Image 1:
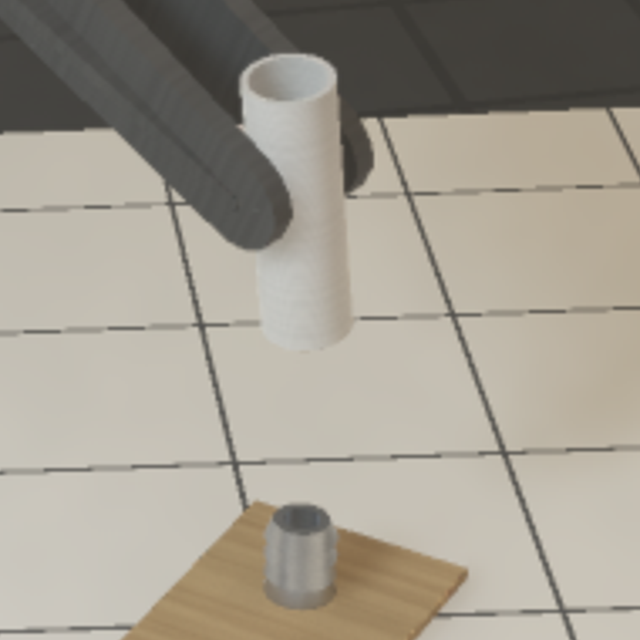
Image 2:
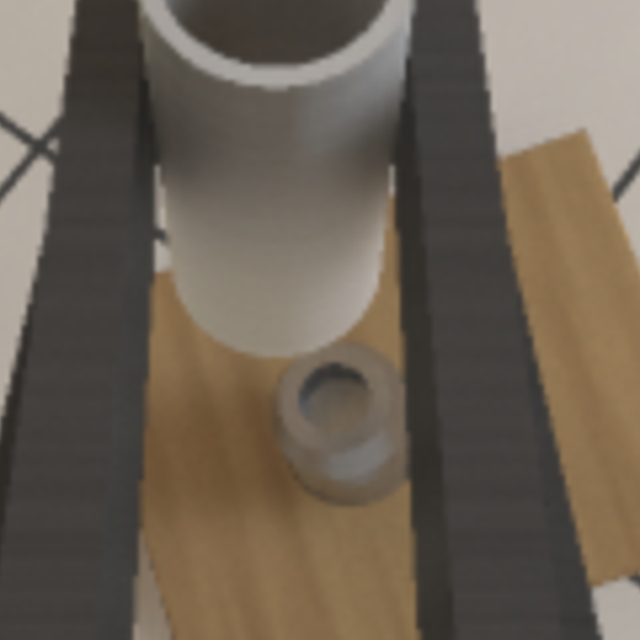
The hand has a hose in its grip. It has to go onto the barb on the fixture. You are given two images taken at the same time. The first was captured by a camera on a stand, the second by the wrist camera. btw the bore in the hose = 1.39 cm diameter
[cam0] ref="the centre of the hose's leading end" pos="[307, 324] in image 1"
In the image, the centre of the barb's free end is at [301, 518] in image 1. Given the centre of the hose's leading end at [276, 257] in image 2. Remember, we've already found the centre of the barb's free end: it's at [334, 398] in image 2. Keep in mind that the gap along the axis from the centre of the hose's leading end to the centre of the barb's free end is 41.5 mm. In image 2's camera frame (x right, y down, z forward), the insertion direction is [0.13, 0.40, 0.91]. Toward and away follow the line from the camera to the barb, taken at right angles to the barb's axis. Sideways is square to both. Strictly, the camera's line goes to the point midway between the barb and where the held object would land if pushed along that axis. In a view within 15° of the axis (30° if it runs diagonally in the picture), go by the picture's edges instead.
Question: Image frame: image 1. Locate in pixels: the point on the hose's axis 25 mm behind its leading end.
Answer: [298, 210]
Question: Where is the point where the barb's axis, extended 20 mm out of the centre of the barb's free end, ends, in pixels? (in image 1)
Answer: [304, 426]
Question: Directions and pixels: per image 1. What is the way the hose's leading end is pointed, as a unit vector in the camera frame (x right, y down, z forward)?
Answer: [0.15, 0.85, 0.50]
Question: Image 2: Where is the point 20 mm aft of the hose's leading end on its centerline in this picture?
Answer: [276, 163]
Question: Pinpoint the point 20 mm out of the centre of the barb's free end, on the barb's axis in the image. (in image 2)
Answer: [309, 336]
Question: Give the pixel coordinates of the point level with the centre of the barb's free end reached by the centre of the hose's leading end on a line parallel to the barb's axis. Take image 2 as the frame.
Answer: [334, 399]
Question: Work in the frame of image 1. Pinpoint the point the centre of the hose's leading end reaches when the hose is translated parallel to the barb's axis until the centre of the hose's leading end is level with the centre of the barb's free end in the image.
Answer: [301, 518]
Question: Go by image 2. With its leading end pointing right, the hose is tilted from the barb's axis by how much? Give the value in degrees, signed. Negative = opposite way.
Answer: -7.1
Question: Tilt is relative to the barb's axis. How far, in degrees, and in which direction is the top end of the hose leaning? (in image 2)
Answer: 7.1° to the right
